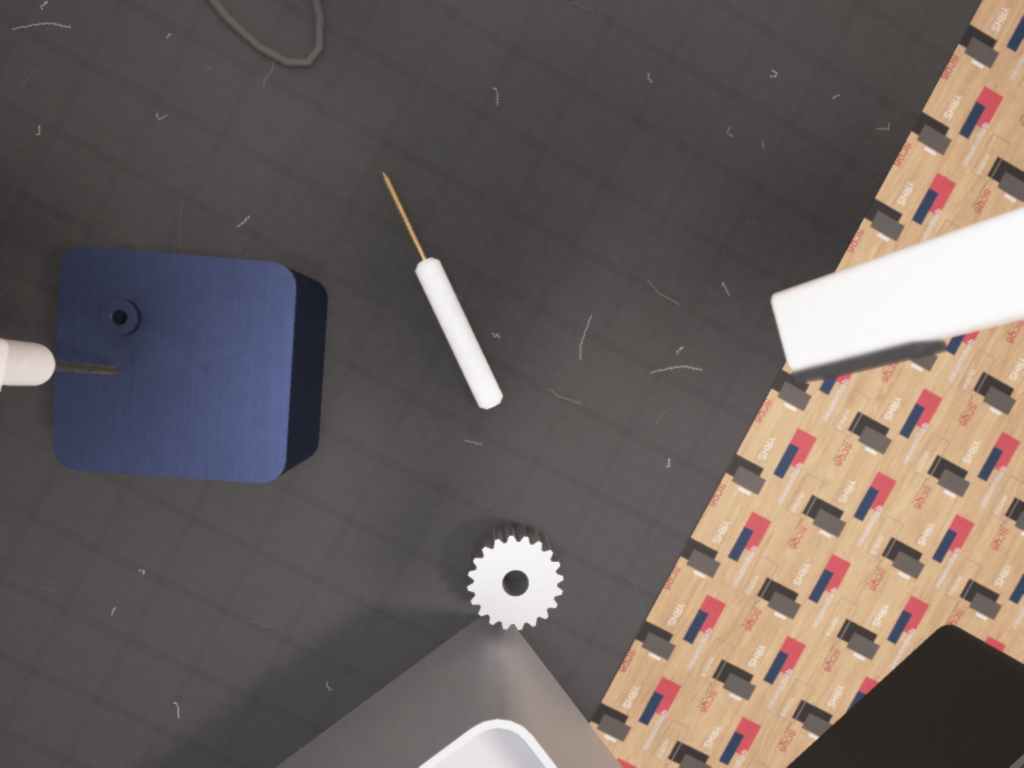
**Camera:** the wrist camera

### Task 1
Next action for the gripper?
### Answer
Tilt the grasped pin's rear end 4 deg toward the bottom of the picture, pivoting on its tip. Shift the grasped pin 17 mm toward the top of the picture and 6 mm to the far side. Then guide it straight in.
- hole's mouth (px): [118, 317]
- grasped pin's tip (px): [120, 370]
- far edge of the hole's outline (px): [111, 317]
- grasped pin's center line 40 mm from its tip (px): [31, 364]
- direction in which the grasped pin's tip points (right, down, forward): [-0.07, 0.01, 1.00]
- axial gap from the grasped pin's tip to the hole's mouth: 9 mm
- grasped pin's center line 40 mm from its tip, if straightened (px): [26, 374]
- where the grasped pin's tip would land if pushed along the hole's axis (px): [136, 369]
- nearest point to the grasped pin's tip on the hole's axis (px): [101, 315]
